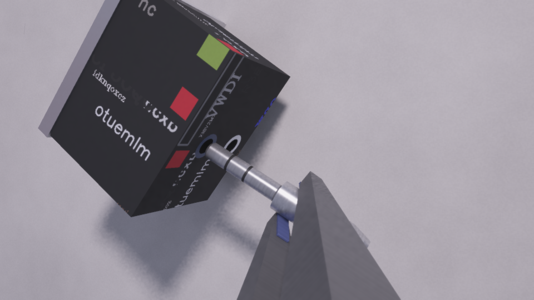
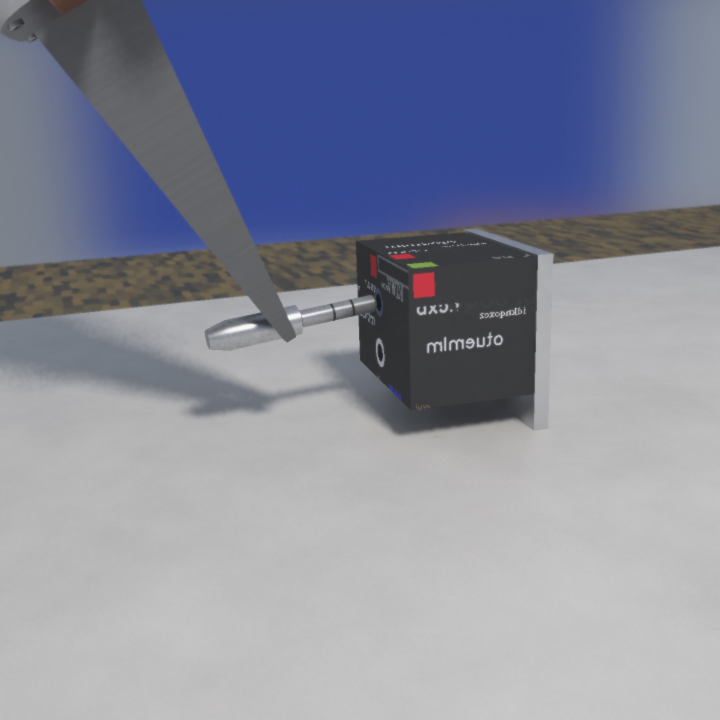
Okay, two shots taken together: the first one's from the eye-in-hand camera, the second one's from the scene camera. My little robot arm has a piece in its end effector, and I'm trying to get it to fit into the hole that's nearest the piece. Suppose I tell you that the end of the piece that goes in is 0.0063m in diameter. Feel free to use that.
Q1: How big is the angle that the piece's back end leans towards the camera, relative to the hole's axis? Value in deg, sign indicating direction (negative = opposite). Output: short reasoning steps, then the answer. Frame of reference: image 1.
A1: Leading end at [209, 148]
30 mm back along its center line: [279, 194]
If it were straight, that would be at [271, 202]
The difference has a component of 1.1 px further from the camera
At about 0.67 px/mm, that's 1.1 / 0.67 = 1.6 mm
Its back end leans asin(1.6 / 30) = 3° that way, so its leading end points nearer to the camera
Answer: -3
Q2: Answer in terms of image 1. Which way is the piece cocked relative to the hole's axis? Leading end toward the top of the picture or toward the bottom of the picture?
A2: down
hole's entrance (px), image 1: [206, 146]
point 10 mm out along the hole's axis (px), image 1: [225, 163]
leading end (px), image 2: [374, 302]
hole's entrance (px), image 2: [378, 302]
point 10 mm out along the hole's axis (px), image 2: [352, 305]
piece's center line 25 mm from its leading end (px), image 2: [310, 316]
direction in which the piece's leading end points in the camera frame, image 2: [0.92, -0.22, 0.31]
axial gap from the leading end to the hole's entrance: 1.6 mm
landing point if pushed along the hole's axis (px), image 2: [378, 302]
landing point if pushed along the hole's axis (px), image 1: [206, 146]
